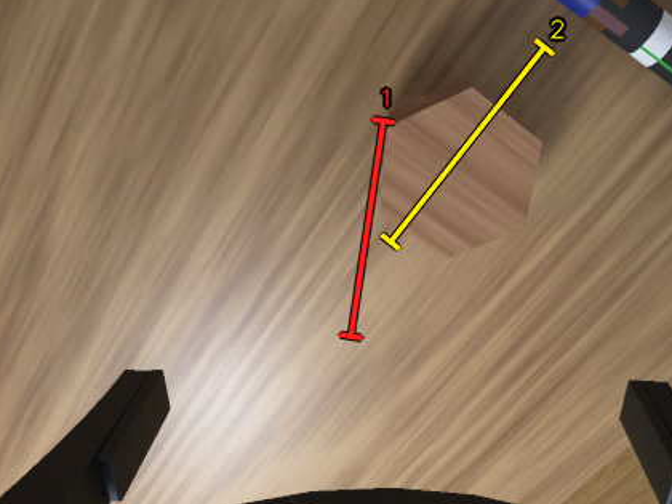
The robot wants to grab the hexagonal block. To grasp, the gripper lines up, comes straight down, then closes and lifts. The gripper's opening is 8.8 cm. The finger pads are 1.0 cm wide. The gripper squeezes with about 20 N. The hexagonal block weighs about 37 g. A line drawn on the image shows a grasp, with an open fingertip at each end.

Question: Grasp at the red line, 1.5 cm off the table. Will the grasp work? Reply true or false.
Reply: false
